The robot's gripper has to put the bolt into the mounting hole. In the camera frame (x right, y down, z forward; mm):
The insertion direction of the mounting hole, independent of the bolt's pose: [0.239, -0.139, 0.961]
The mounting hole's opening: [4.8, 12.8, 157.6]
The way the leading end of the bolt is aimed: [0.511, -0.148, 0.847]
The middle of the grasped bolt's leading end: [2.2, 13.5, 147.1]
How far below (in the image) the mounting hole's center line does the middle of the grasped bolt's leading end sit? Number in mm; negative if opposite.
-1
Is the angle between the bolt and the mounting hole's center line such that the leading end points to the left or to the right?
right
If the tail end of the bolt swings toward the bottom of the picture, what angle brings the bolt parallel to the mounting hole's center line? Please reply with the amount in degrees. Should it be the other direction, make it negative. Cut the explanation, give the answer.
-1
